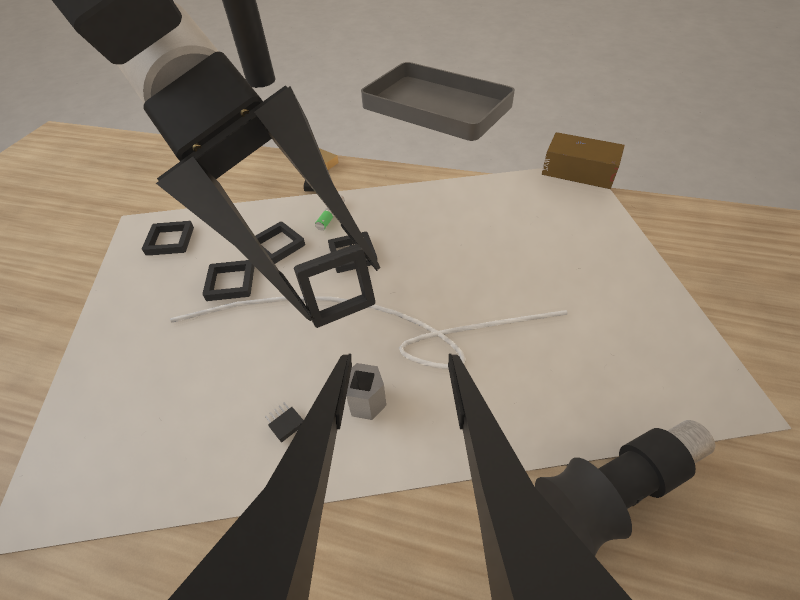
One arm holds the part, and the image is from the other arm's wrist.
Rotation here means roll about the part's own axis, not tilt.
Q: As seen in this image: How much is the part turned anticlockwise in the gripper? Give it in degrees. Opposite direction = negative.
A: -20

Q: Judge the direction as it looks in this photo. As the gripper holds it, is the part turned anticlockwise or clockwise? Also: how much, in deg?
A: 20 degrees clockwise
